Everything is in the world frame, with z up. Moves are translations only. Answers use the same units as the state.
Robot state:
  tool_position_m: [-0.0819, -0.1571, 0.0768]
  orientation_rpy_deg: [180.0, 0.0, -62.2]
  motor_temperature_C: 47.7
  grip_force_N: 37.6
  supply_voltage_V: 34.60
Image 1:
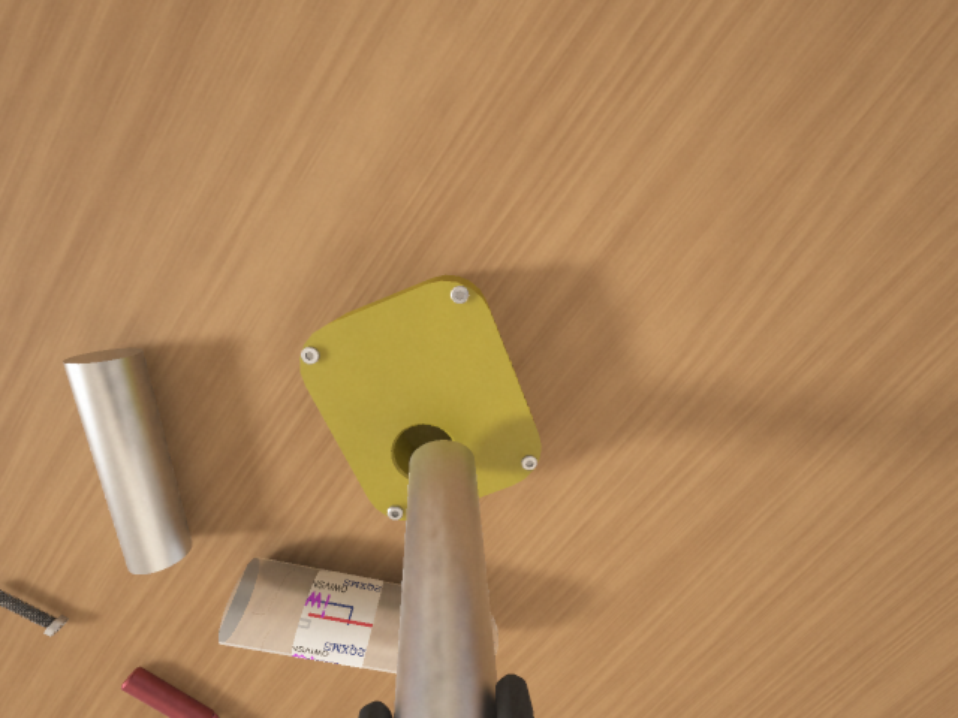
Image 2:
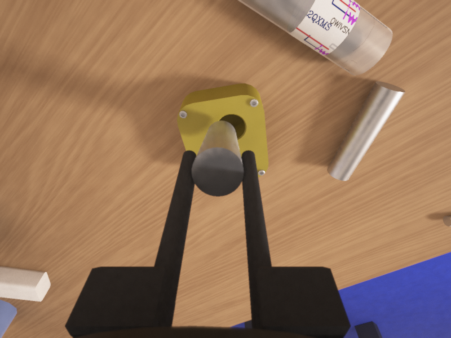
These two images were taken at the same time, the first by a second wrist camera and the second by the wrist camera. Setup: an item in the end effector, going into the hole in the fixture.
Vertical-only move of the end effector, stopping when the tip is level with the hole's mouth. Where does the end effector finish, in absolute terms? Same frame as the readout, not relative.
[-0.0819, -0.1571, 0.0685]
